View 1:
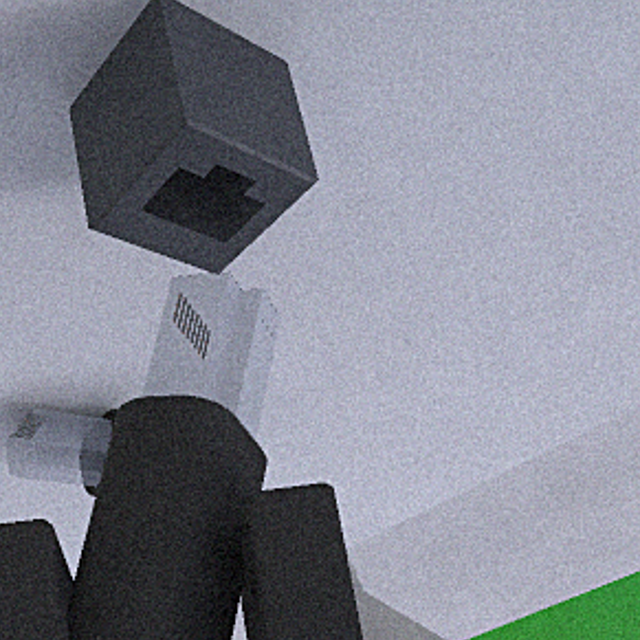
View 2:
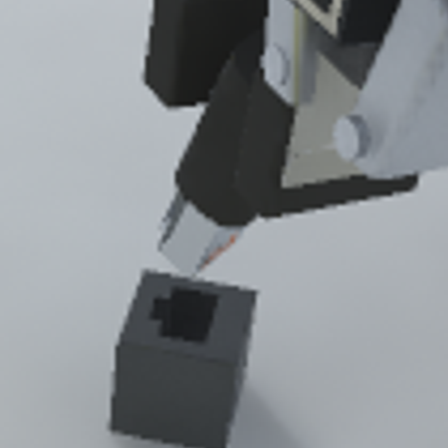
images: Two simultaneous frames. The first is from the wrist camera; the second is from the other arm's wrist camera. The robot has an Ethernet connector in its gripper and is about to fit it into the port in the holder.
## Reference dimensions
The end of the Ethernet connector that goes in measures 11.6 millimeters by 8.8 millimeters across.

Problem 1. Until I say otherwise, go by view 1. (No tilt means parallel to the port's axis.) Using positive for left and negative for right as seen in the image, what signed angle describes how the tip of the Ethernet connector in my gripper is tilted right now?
-22°
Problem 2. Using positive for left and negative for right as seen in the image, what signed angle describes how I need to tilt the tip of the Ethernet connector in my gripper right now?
22°
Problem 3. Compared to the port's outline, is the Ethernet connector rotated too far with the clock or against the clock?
with
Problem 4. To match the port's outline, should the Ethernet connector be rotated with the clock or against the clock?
against
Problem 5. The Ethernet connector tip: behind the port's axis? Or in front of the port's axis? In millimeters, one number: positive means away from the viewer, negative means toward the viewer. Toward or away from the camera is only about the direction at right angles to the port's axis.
0
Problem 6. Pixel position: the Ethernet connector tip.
(224, 305)
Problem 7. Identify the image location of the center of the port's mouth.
(203, 207)
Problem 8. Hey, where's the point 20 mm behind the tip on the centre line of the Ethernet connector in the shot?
(185, 478)
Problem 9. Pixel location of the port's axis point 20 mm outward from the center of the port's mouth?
(237, 361)
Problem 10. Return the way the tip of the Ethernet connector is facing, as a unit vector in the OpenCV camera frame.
[0.20, -0.93, 0.32]
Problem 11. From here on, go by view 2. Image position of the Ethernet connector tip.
(198, 244)
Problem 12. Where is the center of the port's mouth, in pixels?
(189, 314)
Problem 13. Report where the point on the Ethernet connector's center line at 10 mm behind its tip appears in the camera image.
(219, 203)
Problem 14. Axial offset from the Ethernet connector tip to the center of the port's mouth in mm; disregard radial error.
13 mm
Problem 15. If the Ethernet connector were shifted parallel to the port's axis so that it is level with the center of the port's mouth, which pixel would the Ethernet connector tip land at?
(190, 314)
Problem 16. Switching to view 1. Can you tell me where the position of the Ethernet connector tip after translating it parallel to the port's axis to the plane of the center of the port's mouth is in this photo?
(203, 208)
